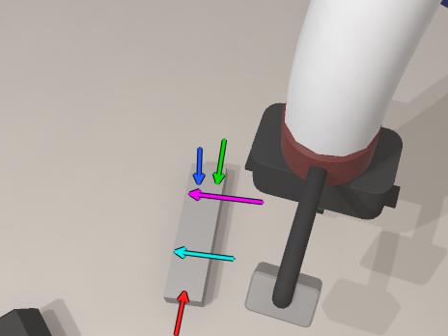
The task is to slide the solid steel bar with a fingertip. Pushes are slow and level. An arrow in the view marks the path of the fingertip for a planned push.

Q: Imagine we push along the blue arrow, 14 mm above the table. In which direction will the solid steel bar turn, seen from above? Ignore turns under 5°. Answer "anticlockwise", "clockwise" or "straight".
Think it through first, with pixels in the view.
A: The push goes from (200, 148) to (198, 182).
In the view, it goes mostly down.
The center of mass is at (197, 232).
The push's line passes through the center of mass.
Pushing down, through the center of mass, slides it with almost no turn.
Answer: straight
